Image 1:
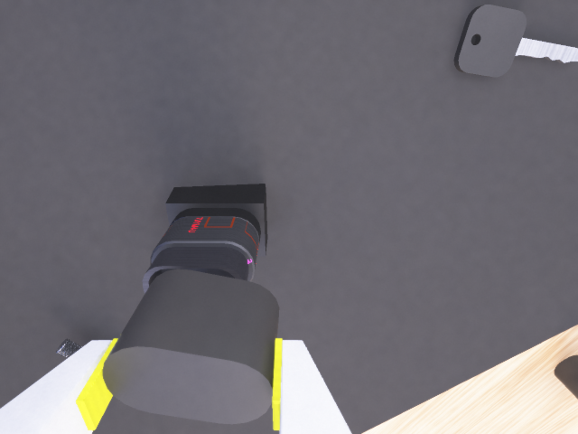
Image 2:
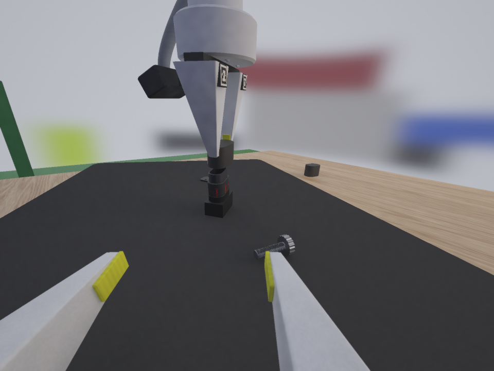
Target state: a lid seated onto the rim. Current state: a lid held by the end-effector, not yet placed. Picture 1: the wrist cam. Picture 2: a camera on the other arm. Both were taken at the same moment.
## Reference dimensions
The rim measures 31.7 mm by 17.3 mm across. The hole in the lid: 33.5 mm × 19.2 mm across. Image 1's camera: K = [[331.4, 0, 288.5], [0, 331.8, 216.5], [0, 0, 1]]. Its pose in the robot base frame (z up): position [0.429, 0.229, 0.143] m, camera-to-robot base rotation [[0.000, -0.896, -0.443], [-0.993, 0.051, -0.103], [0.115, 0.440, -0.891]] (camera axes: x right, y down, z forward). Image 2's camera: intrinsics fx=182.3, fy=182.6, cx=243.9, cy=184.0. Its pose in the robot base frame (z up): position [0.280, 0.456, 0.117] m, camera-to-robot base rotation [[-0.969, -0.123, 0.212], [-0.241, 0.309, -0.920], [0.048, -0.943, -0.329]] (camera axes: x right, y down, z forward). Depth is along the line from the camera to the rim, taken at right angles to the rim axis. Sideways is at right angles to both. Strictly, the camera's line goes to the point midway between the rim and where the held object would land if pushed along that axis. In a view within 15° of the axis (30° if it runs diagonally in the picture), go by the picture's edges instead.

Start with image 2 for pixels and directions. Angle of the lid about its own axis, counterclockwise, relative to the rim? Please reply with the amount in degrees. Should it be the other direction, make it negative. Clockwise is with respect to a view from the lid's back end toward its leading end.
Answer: -12
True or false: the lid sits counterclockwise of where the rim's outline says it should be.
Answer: False.
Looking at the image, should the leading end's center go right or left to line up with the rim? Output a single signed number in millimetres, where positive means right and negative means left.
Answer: -3.9
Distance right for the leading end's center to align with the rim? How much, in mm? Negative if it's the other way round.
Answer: -3.9
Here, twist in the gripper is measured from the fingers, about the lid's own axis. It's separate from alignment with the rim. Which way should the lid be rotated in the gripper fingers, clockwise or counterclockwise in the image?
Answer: Counterclockwise
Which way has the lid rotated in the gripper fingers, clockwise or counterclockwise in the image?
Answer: Clockwise
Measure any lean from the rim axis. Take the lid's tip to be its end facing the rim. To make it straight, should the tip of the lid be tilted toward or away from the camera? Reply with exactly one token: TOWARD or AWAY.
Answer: TOWARD
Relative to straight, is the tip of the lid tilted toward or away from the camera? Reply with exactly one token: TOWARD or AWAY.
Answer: AWAY
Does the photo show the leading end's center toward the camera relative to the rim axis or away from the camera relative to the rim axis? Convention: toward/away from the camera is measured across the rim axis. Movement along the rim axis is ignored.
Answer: away
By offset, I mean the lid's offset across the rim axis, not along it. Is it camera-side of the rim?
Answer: No.
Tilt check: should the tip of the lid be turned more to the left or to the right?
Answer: right
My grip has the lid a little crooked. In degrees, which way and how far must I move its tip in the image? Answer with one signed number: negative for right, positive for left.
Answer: -2°
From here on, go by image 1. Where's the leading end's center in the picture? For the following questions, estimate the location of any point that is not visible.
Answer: (214, 305)
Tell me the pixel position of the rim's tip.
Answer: (194, 288)
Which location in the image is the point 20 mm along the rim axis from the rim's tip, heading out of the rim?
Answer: (174, 338)
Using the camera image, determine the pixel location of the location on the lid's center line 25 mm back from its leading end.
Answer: (190, 384)
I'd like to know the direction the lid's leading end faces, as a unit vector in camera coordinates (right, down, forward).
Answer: [0.03, -0.49, 0.87]
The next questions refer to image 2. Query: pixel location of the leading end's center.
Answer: (220, 163)
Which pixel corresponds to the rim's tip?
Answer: (218, 170)
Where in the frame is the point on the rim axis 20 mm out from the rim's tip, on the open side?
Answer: (217, 154)
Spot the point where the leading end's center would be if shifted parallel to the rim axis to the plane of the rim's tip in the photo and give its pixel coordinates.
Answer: (221, 168)
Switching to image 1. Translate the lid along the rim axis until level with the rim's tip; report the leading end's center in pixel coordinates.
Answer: (218, 291)
